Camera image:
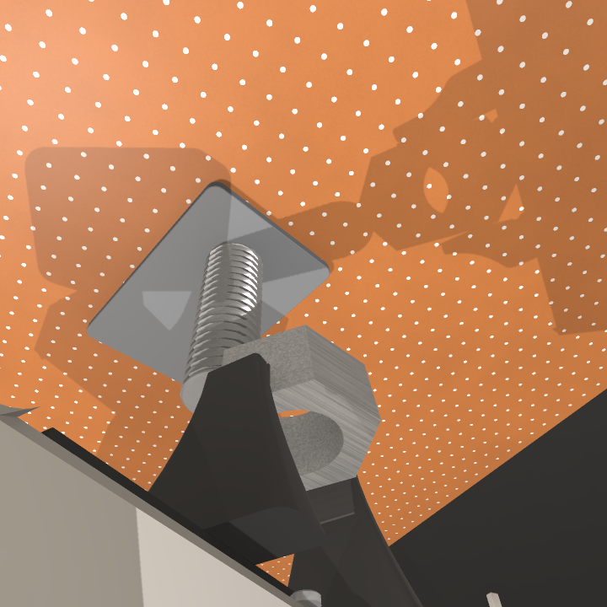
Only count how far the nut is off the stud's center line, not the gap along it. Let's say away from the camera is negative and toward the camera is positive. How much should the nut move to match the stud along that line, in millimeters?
-12.5 mm

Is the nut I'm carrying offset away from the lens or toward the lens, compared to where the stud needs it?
It's offset toward the lens.

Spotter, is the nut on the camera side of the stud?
Yes

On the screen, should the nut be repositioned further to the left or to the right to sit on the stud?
It should be repositioned further to the left.

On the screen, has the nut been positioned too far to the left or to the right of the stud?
It has been positioned too far to the right.

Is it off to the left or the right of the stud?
right

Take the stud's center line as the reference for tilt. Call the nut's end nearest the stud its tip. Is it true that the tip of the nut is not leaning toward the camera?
Yes

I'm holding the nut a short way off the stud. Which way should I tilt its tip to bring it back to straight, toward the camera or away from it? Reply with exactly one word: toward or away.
toward

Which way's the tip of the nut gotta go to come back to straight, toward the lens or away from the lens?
Toward

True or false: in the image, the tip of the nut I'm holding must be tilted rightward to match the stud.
True

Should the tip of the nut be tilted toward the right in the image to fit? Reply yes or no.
yes

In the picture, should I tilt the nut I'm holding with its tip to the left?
No
